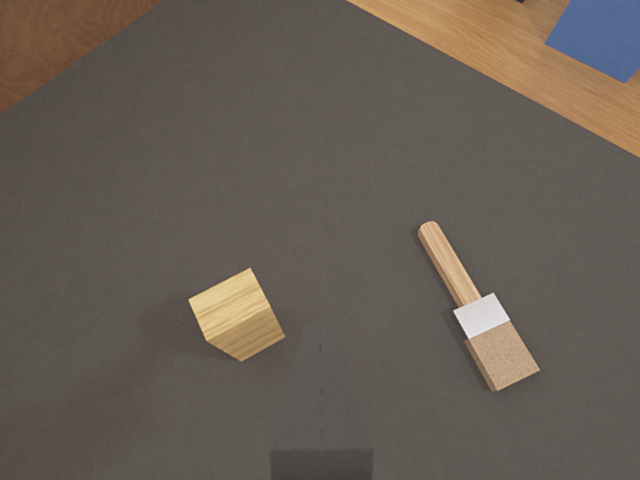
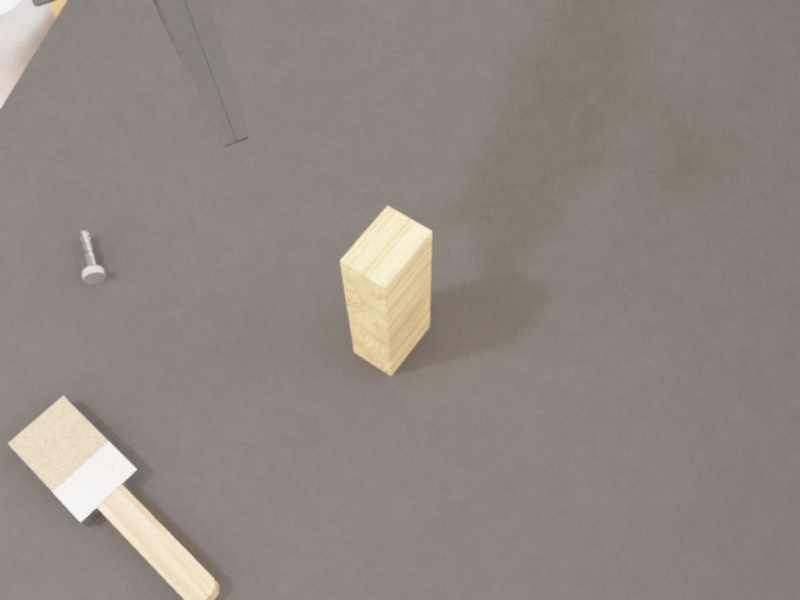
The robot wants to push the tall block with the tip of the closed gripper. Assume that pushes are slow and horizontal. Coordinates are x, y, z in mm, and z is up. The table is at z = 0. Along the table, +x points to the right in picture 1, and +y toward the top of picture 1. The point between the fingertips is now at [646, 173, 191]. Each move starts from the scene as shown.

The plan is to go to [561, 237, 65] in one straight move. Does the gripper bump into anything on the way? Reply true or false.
true

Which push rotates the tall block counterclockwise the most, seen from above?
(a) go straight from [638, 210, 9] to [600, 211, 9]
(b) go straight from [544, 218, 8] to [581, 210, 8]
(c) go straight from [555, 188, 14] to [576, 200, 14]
(b)

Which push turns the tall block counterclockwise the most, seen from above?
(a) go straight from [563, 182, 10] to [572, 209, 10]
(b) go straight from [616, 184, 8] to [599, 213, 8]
(b)
